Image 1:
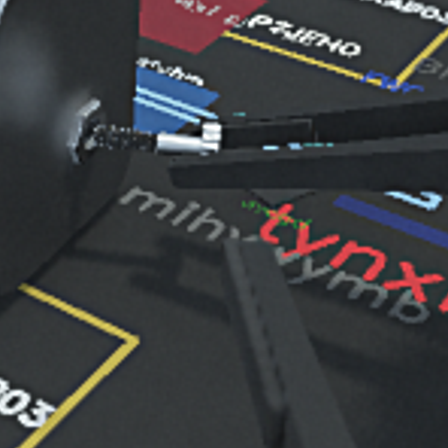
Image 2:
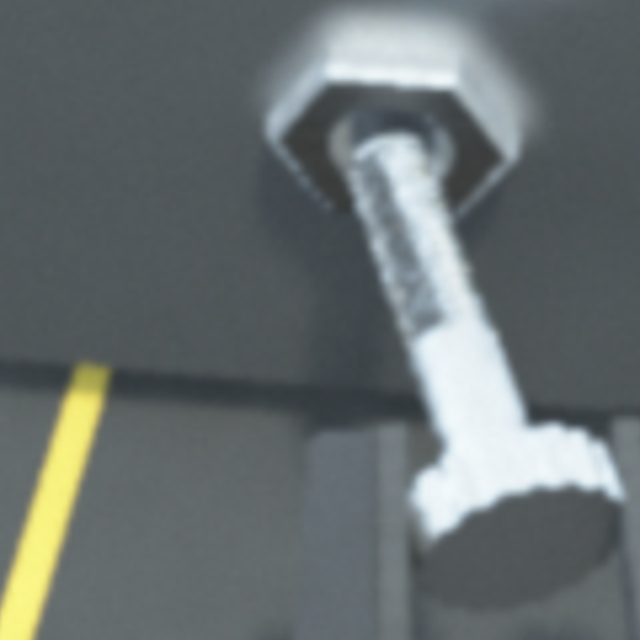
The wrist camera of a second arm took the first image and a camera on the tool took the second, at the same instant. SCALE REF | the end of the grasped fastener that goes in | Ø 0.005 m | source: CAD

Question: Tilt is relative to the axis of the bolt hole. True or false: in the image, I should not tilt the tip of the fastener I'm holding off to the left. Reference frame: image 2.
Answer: True

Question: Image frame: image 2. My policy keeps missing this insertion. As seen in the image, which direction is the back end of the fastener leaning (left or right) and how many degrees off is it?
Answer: Right, 21 degrees

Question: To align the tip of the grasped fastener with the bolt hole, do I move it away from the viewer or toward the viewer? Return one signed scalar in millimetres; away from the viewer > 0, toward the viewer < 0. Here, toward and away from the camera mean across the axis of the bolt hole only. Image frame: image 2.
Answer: 0
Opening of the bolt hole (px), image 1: (92, 133)
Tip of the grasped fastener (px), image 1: (95, 135)
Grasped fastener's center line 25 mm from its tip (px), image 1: (204, 149)
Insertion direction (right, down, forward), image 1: [-0.83, -0.25, 0.49]
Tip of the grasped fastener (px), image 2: (386, 161)
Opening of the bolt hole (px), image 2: (391, 150)
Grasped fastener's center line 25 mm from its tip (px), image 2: (507, 502)
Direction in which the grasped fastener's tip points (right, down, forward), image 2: [-0.27, -0.69, 0.68]
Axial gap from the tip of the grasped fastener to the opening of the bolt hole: 1 mm
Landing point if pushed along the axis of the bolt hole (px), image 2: (388, 149)
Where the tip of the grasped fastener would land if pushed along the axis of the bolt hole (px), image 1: (91, 133)
